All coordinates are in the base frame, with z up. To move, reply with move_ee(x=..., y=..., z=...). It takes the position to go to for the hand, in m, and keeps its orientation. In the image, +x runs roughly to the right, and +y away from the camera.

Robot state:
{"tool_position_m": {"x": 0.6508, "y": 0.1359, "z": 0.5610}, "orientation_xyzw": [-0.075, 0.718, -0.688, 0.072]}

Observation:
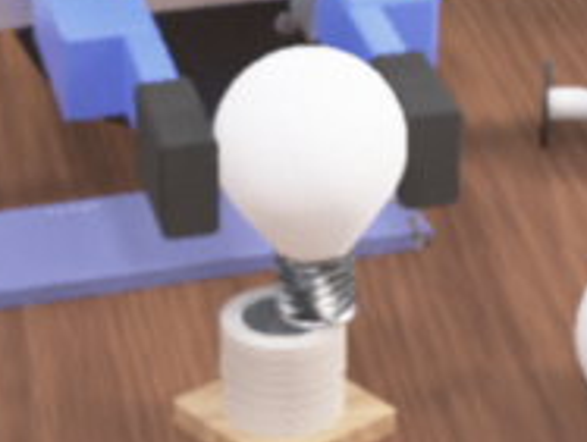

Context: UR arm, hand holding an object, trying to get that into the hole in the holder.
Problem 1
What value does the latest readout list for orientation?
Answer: [-0.075, 0.718, -0.688, 0.072]
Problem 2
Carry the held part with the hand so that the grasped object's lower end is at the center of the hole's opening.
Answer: move_ee(x=0.6449, y=0.1347, z=0.5605)
